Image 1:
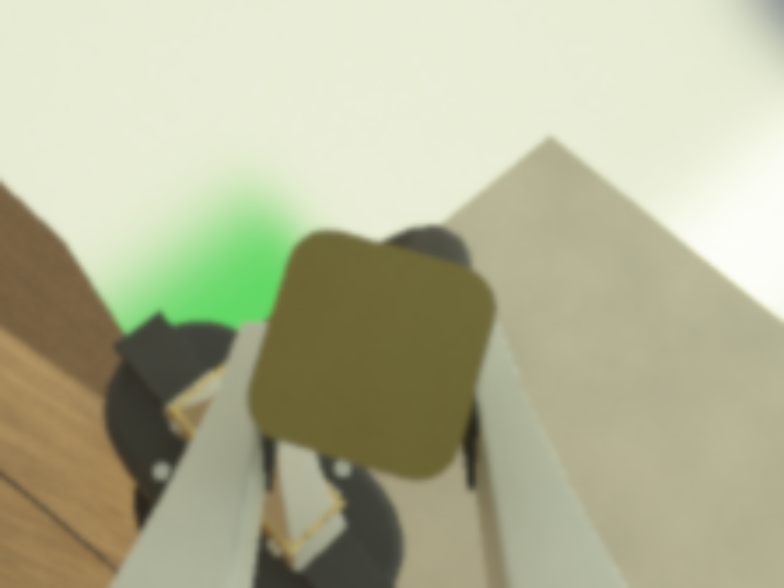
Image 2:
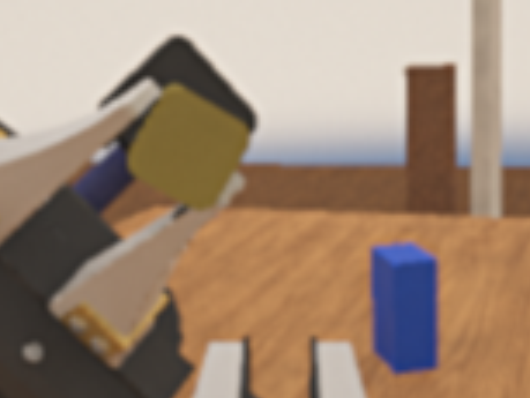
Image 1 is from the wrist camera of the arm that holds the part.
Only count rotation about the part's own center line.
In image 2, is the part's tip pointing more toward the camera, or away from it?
toward
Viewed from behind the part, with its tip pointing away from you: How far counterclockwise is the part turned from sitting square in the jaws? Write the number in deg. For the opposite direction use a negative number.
-17
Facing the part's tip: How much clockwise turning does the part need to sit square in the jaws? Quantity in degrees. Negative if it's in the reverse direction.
17
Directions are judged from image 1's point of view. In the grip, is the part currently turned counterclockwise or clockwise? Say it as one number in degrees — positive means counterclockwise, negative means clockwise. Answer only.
-17
